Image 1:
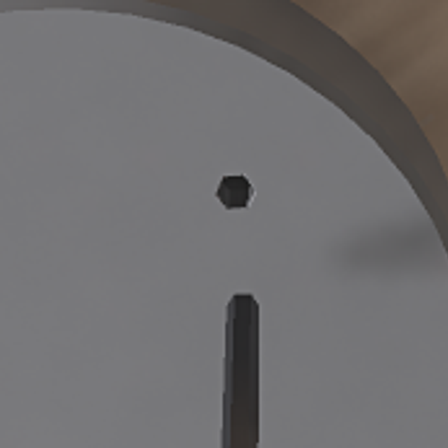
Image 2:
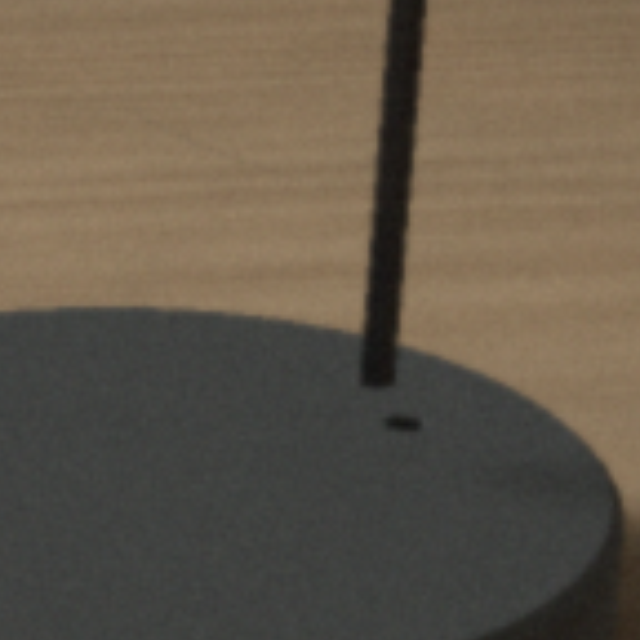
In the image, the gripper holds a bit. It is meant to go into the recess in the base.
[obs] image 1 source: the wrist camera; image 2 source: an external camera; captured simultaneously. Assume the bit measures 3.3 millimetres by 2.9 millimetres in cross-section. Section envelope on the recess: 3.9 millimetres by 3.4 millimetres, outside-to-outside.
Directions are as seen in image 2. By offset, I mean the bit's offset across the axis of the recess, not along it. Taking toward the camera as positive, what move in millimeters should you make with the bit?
-8.4 mm

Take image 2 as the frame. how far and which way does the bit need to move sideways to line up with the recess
2.7 mm right

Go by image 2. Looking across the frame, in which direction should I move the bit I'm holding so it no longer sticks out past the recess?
To the right.
